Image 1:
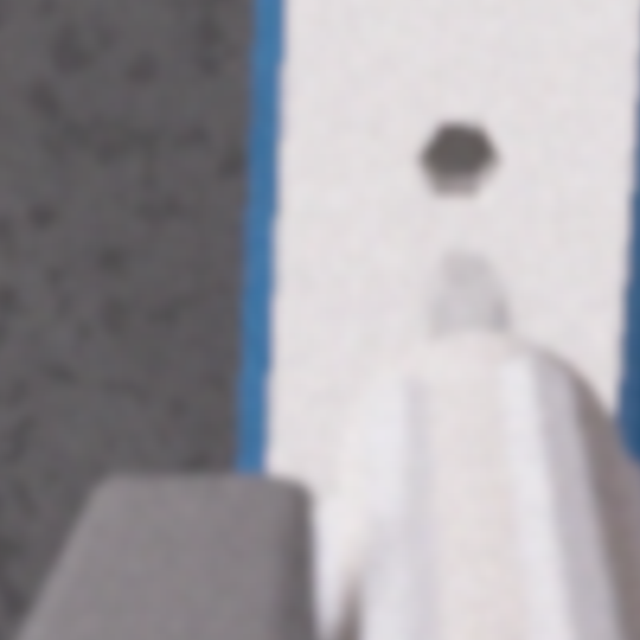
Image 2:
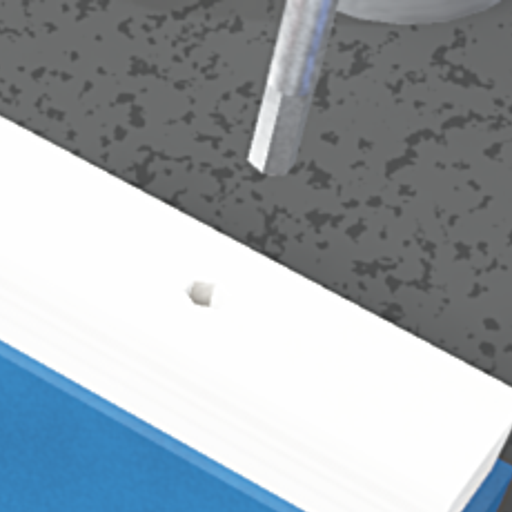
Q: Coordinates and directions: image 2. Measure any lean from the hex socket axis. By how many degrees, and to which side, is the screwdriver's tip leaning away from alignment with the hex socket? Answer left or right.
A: 2.8 degrees, right
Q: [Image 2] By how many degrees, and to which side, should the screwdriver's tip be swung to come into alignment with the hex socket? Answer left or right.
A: 2.8 degrees, left
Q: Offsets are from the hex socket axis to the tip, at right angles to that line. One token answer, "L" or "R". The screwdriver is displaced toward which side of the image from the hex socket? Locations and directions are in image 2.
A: R
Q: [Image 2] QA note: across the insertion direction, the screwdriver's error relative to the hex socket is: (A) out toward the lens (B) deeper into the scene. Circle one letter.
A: A
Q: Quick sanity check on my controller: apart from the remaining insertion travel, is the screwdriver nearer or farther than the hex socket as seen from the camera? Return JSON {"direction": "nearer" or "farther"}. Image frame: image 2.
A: {"direction": "nearer"}
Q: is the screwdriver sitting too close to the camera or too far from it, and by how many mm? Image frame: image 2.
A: too close to the camera, 0.6 mm
